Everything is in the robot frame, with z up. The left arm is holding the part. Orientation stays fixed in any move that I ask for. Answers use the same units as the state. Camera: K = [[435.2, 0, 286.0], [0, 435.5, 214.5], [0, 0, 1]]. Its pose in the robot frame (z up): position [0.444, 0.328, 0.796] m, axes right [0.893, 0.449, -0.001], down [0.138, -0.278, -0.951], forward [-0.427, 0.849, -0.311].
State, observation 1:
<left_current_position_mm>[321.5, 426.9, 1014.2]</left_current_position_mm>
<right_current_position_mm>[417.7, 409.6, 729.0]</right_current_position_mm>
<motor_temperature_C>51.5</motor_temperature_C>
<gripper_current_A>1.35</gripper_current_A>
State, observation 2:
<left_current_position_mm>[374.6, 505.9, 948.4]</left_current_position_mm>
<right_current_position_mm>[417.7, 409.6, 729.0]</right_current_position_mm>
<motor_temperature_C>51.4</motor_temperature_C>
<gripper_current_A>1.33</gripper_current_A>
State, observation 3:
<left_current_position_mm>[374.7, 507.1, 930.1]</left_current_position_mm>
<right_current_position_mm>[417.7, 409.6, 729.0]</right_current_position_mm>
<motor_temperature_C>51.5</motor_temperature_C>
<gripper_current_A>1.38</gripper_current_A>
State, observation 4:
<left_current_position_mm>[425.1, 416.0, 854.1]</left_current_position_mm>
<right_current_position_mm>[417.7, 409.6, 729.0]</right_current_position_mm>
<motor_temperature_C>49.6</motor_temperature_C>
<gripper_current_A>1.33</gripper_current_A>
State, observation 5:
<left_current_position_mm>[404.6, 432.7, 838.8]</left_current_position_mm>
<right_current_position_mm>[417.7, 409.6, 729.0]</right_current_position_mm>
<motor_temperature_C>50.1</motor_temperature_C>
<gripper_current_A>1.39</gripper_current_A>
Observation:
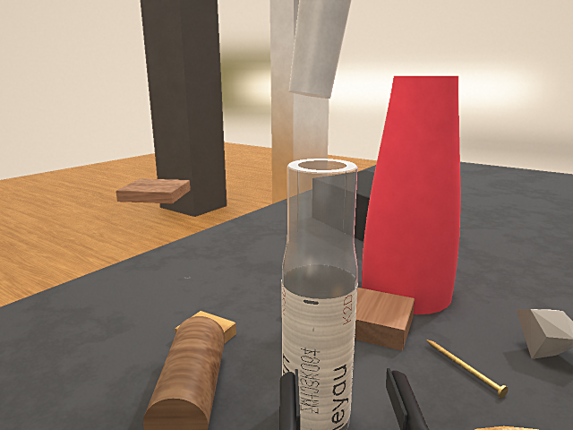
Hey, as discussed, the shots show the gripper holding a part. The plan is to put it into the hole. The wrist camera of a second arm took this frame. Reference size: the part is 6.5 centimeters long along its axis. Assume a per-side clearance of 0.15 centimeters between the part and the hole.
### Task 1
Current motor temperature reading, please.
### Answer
50.1 C

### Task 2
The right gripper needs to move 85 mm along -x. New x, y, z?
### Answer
[332.7, 409.6, 729.0]

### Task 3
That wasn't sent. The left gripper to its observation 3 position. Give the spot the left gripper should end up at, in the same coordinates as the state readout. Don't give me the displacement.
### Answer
[374.7, 507.1, 930.1]
